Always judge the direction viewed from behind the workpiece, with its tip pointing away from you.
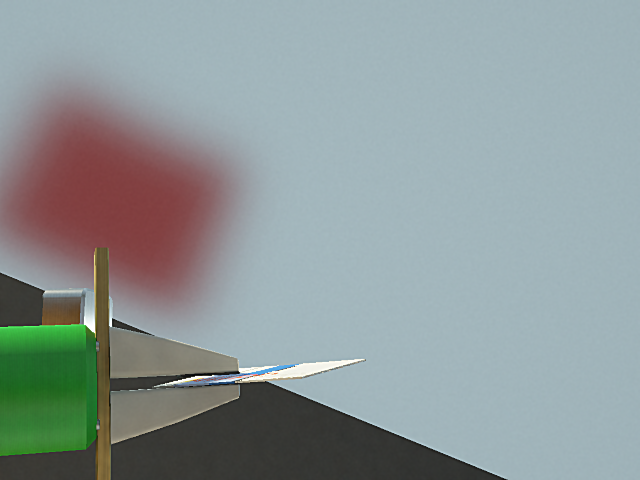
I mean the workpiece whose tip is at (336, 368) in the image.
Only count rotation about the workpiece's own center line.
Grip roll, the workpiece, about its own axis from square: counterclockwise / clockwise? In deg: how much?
clockwise, 7°
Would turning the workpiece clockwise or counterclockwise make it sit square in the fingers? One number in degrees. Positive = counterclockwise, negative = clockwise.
7
